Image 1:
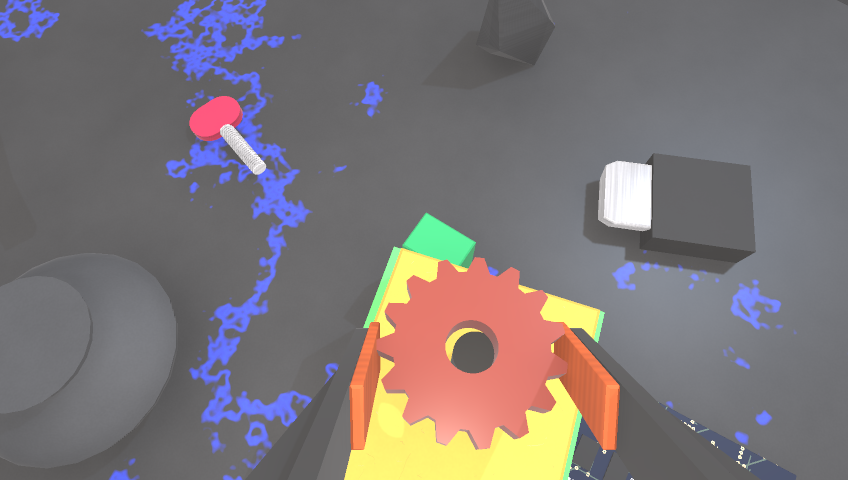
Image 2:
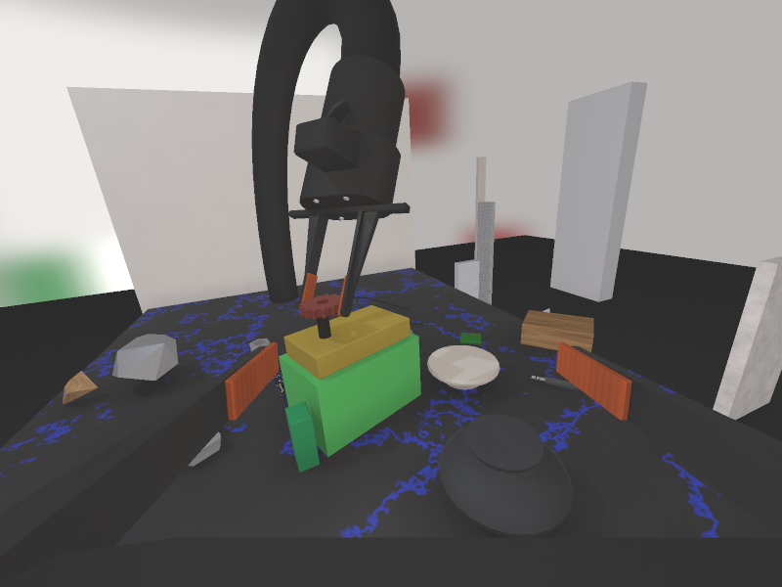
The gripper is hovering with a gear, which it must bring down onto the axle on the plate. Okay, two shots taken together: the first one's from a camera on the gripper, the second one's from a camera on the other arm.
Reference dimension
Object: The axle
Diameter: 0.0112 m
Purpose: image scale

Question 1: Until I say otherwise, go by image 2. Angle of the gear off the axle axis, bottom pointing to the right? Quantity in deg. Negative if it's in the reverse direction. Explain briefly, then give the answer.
Bottom at [323, 309]
10 mm back along its center line: [321, 299]
If it were straight, that would be at [322, 299]
The difference has a component of 0.5 px to the left
At about 1.17 px/mm, that's 0.5 / 1.17 = 0.4 mm
Its back end leans asin(0.4 / 10) = 2° that way, so its bottom points to the right
Answer: 2

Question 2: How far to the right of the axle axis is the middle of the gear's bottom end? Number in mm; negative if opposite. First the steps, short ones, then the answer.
Bottom at [323, 309], axle at [322, 318]
Gap along the axis ≈ 8.4 mm
Pushed straight on, it lands at [325, 318]
Its miss has a component of 2.5 px to the right
Scale that way ≈ 1.14 px/mm
Offset = 2.5 / 1.14 = 2.2 mm
Answer: 2.2

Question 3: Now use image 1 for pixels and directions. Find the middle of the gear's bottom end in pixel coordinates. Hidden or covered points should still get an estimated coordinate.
[469, 352]

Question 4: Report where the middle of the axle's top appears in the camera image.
[475, 354]

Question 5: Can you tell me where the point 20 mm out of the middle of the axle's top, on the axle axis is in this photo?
[482, 339]

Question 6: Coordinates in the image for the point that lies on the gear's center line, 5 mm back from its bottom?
[471, 348]

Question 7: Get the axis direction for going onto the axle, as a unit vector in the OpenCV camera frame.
[0.02, 0.35, 0.94]

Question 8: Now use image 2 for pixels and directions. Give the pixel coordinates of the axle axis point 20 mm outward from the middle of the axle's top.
[319, 297]

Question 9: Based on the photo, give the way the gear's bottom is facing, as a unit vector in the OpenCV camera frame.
[0.10, 0.94, 0.33]

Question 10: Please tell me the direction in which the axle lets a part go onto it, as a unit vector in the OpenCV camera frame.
[0.06, 0.95, 0.31]

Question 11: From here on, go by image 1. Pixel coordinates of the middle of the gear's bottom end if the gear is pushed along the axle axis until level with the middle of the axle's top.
[466, 358]

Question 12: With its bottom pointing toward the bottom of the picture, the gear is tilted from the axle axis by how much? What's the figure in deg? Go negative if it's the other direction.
2
